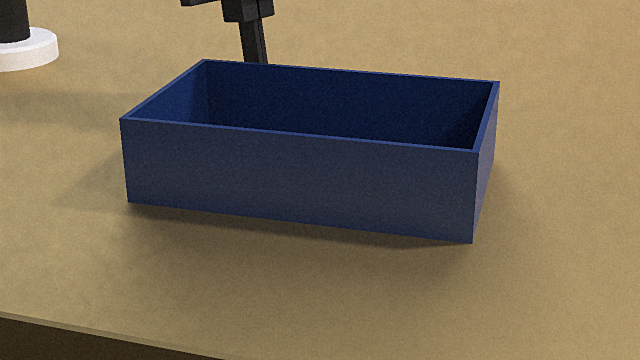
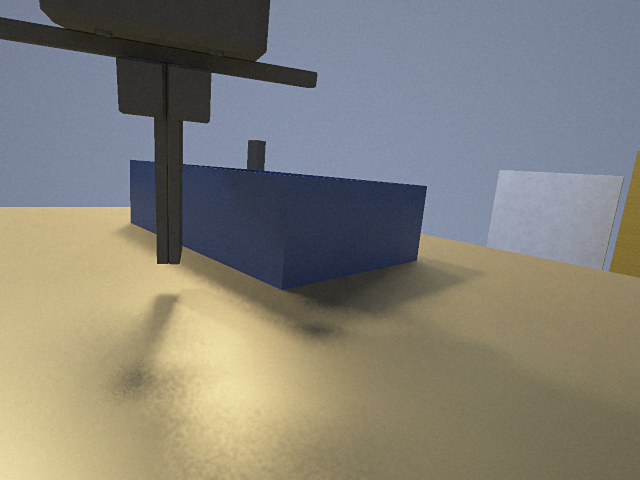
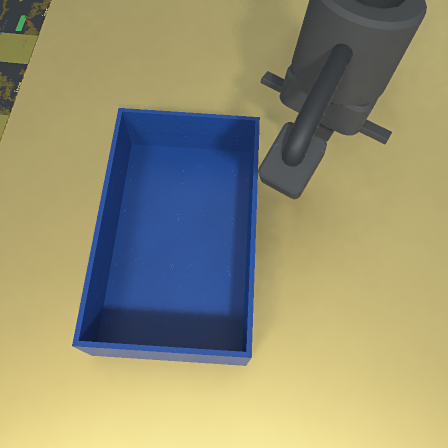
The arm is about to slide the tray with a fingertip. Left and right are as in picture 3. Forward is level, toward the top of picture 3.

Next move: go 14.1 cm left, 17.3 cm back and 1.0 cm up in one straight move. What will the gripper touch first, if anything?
The tray
